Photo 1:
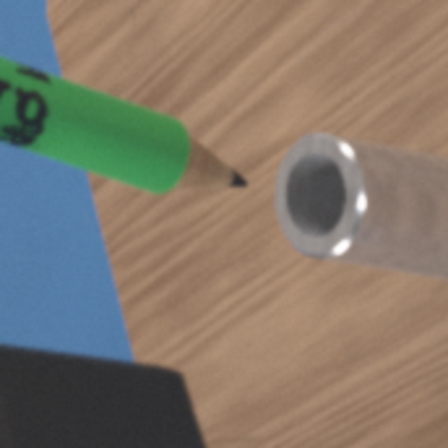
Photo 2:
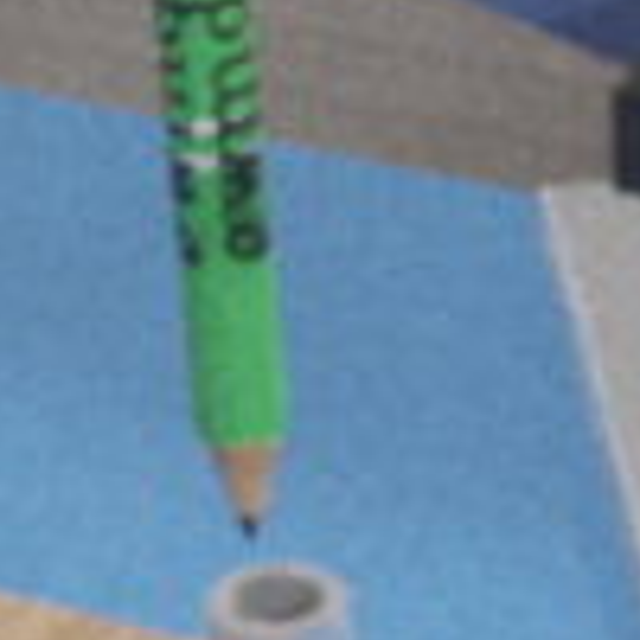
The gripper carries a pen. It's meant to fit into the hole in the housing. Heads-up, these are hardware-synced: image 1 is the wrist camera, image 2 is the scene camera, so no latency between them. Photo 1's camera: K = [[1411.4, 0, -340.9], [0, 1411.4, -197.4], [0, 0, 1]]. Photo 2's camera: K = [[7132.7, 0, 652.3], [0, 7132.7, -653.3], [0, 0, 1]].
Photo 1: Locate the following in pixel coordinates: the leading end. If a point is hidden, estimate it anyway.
[245, 183]

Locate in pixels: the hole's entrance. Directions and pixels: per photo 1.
[315, 194]

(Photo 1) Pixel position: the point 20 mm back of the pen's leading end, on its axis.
[98, 132]

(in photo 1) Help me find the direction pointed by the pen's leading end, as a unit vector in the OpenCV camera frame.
[0.91, 0.34, 0.22]

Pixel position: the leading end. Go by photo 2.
[250, 538]

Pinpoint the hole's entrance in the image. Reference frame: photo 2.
[276, 598]

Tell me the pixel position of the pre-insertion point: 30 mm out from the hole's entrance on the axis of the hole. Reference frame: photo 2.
[269, 319]

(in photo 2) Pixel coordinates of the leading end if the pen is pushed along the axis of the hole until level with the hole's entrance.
[252, 606]

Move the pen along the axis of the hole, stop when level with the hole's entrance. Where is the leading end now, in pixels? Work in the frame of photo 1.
[298, 193]

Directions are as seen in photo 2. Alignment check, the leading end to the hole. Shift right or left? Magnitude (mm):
right, 2.3 mm

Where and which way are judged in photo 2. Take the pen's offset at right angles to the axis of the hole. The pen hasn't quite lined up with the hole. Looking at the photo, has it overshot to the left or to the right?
It has overshot to the left.

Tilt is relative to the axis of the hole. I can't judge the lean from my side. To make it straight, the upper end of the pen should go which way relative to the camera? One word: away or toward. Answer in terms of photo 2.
toward

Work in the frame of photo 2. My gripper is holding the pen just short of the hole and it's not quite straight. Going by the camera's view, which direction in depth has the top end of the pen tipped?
Away from the camera

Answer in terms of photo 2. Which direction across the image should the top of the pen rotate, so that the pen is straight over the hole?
Right

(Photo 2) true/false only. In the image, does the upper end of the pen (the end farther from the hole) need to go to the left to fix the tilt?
false

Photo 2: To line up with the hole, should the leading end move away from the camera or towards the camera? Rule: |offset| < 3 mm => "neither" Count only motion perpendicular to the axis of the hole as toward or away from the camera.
neither

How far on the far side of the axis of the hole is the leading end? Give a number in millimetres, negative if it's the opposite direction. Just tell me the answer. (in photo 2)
-1.3

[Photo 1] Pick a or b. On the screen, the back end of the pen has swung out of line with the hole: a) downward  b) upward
b

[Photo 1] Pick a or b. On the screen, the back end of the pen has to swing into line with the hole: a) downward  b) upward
a

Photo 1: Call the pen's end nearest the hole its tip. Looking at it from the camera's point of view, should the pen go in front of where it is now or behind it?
front

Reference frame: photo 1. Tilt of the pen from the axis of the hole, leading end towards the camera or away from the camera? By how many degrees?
0°
